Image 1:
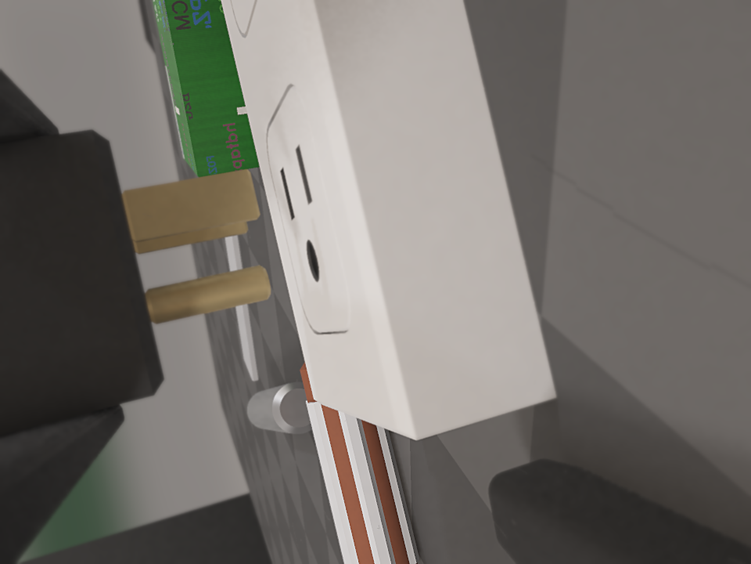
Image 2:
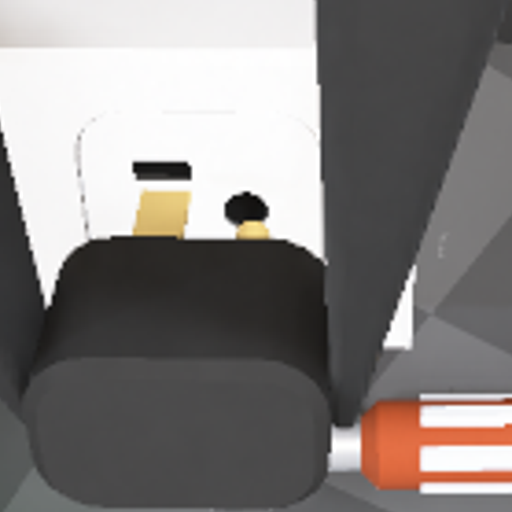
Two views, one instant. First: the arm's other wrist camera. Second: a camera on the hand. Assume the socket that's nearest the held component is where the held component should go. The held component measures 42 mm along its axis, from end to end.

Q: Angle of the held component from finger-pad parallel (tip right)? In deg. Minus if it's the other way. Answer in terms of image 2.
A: 0
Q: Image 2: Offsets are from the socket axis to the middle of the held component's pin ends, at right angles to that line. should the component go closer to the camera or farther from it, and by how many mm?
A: farther from the camera, 1 mm
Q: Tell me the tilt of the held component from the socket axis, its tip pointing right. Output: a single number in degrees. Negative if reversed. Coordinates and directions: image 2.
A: 0
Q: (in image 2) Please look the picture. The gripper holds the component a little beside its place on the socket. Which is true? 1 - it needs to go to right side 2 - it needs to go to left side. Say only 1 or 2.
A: 2
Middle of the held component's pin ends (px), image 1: [257, 239]
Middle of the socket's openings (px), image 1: [303, 220]
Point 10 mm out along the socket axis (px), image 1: [233, 234]
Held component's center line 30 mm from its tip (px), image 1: [21, 286]
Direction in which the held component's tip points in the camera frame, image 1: [0.93, -0.22, 0.30]
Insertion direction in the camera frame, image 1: [0.93, -0.22, 0.30]
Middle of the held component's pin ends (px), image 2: [209, 233]
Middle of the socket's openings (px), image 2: [203, 210]
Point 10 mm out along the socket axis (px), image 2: [196, 252]
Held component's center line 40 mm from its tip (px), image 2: [179, 432]
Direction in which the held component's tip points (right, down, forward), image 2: [0.01, -0.66, 0.76]
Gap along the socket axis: 0.007 m
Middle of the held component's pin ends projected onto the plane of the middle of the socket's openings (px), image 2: [213, 204]
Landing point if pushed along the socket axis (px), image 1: [307, 229]
